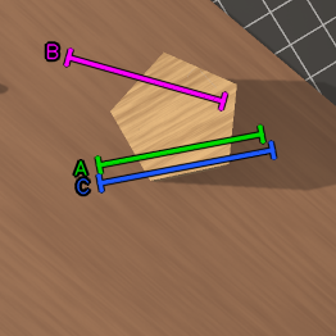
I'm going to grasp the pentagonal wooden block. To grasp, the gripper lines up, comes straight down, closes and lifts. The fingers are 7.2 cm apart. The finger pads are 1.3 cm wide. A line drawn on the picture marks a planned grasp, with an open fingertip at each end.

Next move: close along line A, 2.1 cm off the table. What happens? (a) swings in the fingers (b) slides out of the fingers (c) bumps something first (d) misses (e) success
e
